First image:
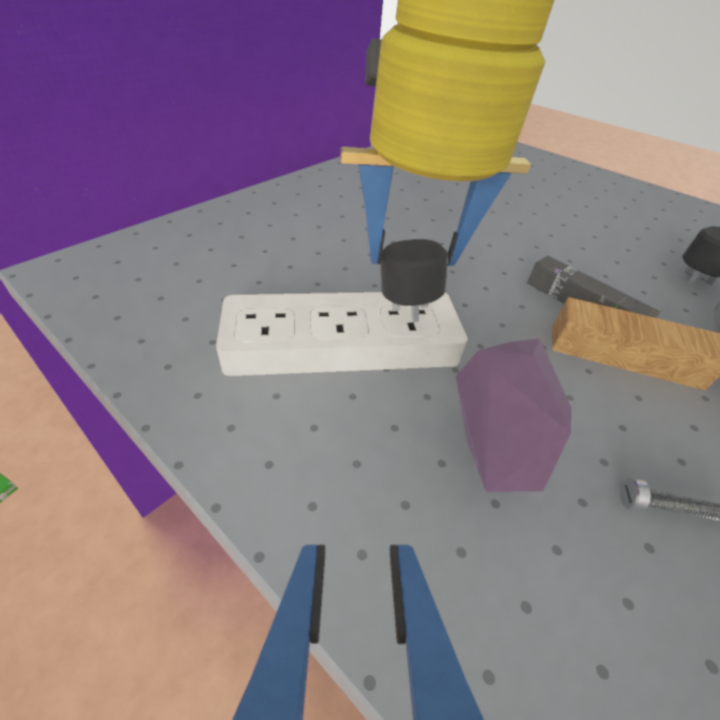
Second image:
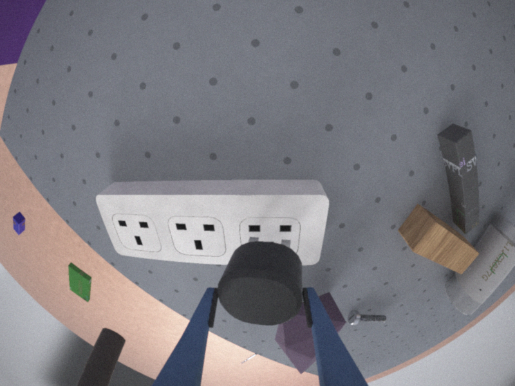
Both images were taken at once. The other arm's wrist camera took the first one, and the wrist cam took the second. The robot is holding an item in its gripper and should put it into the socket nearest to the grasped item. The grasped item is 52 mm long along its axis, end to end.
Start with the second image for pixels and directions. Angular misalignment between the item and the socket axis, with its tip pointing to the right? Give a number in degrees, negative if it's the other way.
7
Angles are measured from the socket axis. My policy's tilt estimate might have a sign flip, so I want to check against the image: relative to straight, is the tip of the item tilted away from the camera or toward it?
The tip is tilted away from the camera.
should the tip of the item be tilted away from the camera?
no
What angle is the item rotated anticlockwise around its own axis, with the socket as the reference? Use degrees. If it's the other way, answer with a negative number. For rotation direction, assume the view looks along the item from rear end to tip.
-1
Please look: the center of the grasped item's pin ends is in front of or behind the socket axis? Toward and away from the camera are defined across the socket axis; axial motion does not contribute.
behind
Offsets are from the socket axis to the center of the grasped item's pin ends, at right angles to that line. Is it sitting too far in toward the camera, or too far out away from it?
Too far out away from it
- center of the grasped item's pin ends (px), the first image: (412, 314)
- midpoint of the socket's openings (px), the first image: (409, 320)
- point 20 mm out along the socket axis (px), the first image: (413, 299)
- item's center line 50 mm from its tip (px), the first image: (413, 252)
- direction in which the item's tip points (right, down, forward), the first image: [0.08, 0.79, 0.61]
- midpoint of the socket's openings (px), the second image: (269, 239)
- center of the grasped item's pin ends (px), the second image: (269, 252)
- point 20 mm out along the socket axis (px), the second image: (270, 257)
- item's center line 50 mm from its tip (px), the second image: (258, 301)
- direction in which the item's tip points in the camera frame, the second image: [0.16, -0.31, 0.94]
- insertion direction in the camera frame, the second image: [0.04, -0.45, 0.89]
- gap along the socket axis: 9 mm
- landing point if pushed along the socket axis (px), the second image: (269, 243)
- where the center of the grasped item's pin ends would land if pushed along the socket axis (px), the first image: (410, 323)
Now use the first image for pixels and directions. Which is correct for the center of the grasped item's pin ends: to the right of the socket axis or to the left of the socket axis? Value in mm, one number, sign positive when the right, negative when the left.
1
